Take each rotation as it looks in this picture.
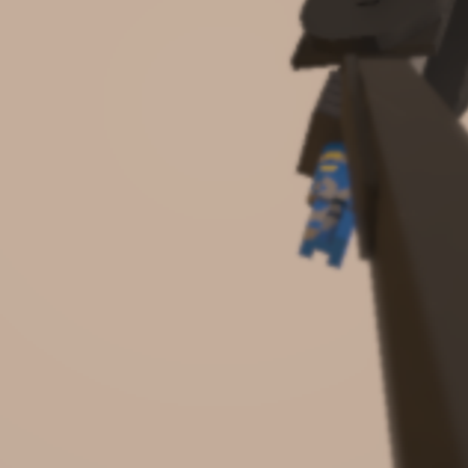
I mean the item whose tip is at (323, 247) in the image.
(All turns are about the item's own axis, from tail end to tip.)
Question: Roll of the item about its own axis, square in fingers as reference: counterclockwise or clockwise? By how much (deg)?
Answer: Clockwise, 29°

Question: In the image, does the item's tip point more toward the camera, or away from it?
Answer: Toward
